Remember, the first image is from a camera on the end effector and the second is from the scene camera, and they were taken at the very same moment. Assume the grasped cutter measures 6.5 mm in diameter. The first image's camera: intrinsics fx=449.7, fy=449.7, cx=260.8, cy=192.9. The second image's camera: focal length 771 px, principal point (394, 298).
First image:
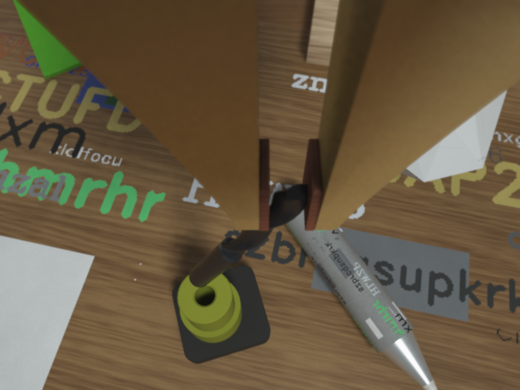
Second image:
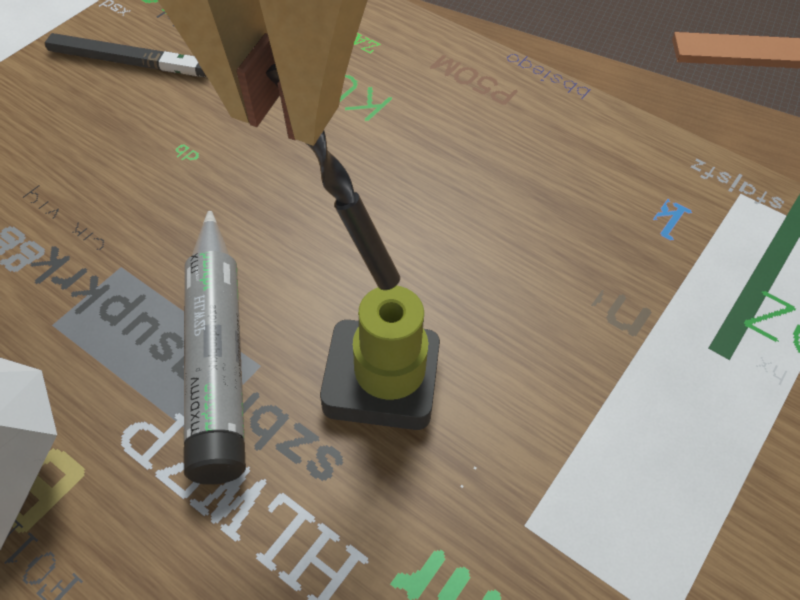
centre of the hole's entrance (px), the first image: (204, 295)
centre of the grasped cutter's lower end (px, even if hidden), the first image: (198, 277)
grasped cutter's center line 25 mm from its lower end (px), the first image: (226, 254)
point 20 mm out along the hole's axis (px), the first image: (197, 279)
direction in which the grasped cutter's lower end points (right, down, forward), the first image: [-0.40, 0.39, 0.83]
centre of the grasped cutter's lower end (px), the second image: (389, 282)
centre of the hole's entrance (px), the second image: (391, 311)
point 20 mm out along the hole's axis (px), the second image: (392, 268)
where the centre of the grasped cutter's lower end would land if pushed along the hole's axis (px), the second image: (389, 316)
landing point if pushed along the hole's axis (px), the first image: (204, 289)
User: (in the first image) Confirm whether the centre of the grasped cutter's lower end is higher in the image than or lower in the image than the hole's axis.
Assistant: higher
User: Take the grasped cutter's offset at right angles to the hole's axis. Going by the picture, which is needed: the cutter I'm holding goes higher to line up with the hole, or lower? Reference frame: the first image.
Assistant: lower
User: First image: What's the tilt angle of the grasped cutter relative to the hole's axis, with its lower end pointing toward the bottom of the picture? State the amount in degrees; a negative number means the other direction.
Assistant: 0
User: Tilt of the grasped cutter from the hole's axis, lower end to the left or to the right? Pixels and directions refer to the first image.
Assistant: left
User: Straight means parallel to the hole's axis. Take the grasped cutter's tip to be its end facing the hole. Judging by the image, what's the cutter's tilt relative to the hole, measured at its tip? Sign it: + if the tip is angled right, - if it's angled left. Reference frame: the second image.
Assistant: 21°
